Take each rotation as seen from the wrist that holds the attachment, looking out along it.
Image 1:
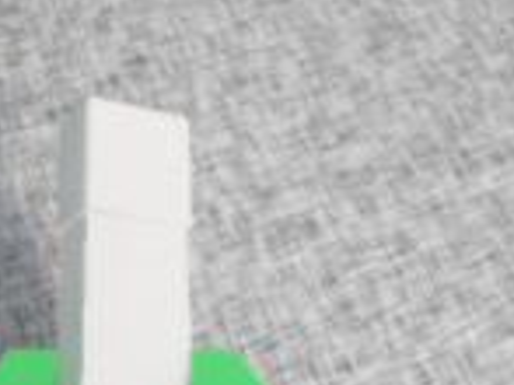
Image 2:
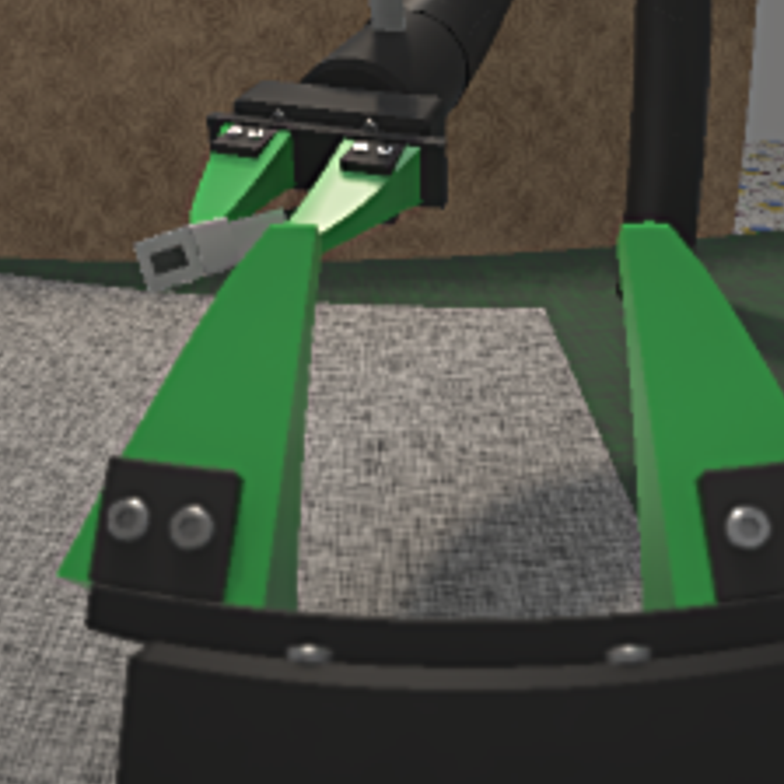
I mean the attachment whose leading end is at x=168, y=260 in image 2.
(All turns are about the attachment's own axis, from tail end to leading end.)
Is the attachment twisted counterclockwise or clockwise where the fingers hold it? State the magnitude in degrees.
Clockwise, 26°
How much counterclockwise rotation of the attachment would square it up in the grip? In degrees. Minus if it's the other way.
+26
